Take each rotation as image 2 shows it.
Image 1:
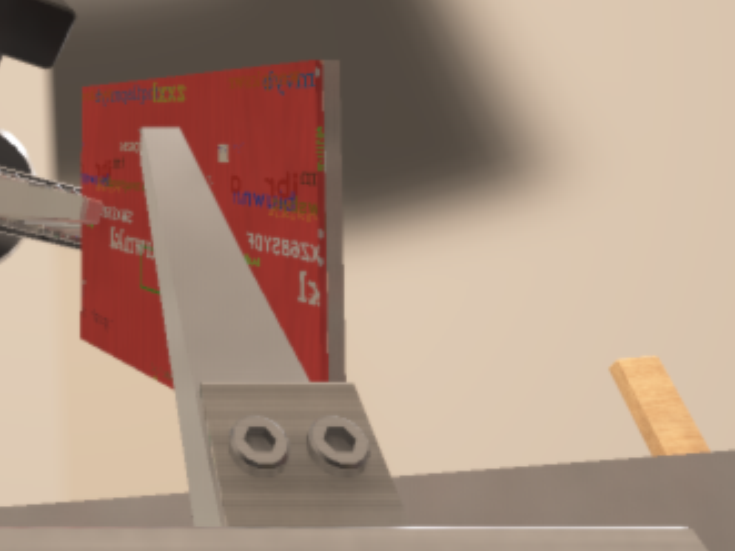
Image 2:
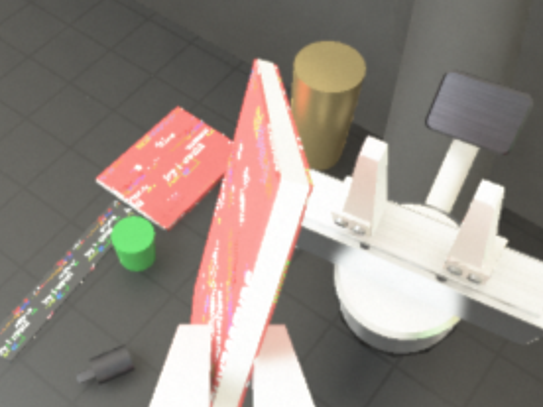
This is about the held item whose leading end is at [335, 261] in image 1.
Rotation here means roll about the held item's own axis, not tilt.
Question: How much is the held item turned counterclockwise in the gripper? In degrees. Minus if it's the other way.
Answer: -14

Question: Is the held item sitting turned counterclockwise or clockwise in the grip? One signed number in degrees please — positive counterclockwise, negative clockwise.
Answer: -14
